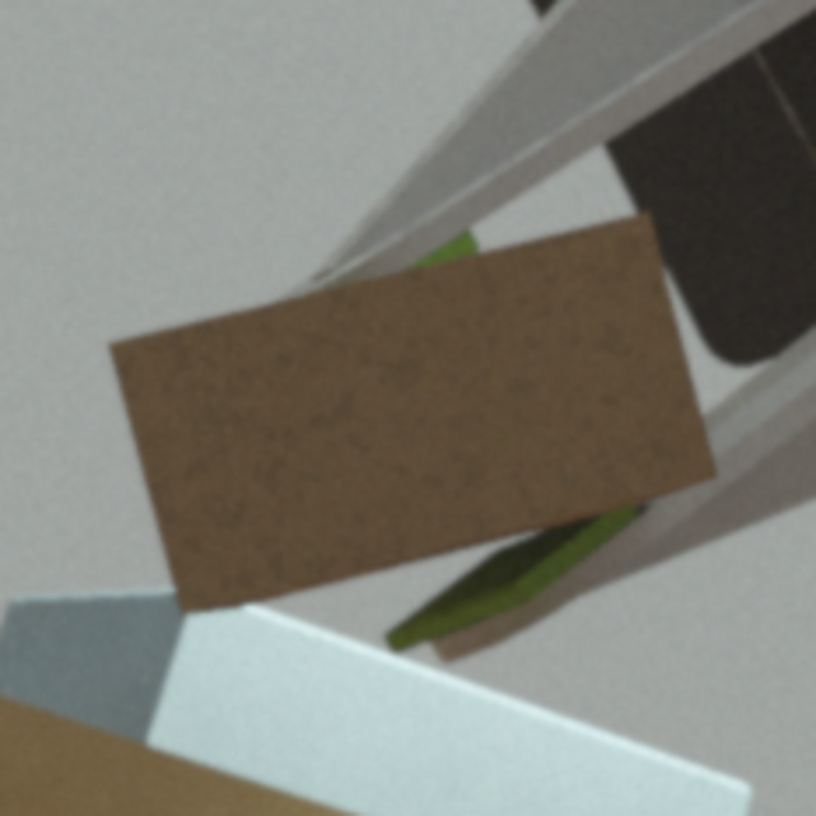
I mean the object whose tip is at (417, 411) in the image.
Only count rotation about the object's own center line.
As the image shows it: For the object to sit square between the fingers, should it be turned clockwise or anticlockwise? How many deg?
anticlockwise, 16 deg
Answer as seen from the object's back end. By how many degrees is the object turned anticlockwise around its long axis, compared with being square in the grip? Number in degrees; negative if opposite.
+16
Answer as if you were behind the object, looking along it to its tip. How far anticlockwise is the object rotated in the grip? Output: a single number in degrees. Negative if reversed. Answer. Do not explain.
+16
